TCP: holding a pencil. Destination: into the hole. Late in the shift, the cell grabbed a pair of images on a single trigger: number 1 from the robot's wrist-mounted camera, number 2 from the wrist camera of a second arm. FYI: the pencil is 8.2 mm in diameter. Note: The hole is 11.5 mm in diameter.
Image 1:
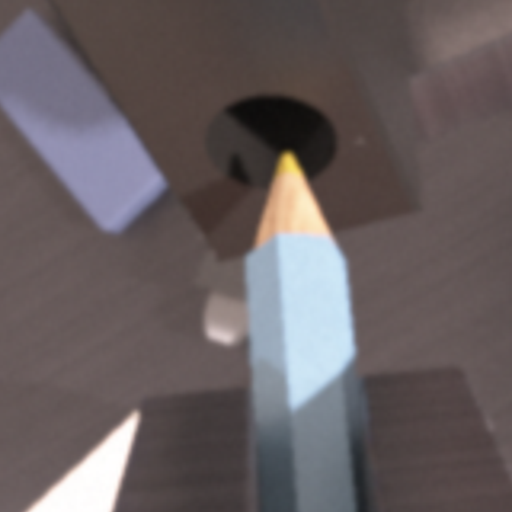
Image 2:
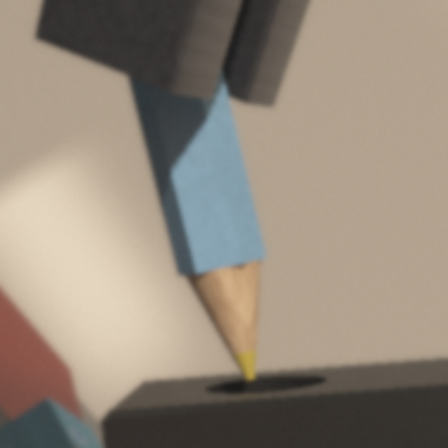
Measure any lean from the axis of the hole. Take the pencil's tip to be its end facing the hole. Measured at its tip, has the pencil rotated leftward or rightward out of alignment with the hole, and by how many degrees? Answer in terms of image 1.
Leftward, 4°
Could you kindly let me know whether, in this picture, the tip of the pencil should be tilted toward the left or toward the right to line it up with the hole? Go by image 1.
The tip should be tilted toward the right.
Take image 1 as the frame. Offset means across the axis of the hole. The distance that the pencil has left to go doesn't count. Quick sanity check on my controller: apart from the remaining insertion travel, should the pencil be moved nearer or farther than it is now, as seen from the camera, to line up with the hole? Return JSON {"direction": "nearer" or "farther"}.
{"direction": "nearer"}
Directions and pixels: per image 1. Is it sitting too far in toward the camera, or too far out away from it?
Too far out away from it
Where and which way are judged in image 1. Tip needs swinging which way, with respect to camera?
Away from the camera.
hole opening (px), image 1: [271, 143]
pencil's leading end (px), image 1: [286, 157]
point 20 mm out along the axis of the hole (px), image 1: [269, 323]
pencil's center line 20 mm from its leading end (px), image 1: [303, 356]
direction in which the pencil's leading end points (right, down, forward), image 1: [-0.15, -0.80, 0.58]
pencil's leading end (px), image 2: [250, 378]
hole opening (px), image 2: [266, 384]
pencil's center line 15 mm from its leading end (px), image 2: [211, 220]
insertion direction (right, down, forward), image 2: [0.06, 0.99, 0.16]
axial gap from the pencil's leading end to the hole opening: 0.7 mm
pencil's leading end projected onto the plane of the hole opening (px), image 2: [251, 386]
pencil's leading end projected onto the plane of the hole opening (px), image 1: [286, 151]
